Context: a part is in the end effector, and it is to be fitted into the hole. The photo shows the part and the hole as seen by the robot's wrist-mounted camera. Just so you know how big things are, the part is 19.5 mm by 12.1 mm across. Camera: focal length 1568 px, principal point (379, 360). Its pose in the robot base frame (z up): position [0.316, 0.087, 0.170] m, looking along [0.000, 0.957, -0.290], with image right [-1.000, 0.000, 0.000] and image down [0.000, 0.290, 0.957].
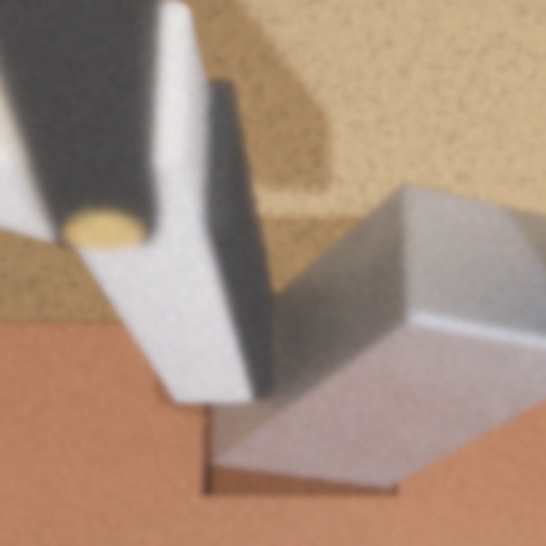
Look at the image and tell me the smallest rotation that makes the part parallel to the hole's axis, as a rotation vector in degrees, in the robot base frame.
[-5, 0, 28]
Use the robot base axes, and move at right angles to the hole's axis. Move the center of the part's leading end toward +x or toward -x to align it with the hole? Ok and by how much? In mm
+x, 0.3 mm
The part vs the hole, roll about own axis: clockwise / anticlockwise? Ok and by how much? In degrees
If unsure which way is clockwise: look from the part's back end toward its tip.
0°
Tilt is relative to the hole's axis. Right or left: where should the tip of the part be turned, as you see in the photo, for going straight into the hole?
right
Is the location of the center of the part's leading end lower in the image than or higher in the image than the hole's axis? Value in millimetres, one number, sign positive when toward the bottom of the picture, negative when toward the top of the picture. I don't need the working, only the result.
0.2
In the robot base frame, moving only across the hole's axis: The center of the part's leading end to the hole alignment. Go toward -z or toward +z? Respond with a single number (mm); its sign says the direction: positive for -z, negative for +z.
0.2
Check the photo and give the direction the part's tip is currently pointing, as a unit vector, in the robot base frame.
[0.47, 0.88, 0.08]
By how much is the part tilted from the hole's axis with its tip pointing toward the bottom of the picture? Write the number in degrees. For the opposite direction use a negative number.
5
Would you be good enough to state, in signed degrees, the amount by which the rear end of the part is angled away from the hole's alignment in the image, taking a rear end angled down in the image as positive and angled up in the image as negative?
-5°
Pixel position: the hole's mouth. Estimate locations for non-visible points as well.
(300, 434)
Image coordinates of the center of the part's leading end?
(299, 420)
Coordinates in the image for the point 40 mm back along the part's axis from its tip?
(510, 272)
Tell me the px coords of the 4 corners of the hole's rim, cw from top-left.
(204, 373), (398, 373), (398, 497), (200, 497)
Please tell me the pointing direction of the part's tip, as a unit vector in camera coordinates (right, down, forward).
[-0.47, 0.33, 0.82]
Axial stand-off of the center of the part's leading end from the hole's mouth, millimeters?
Hard to tell when looking along the axis: probably 0 to 18 mm. A look from the side would help.
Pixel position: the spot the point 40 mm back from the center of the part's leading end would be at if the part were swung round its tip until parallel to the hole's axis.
(274, 289)
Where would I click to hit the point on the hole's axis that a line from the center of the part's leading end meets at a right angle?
(297, 418)
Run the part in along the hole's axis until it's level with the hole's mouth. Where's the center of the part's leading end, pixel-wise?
(303, 436)
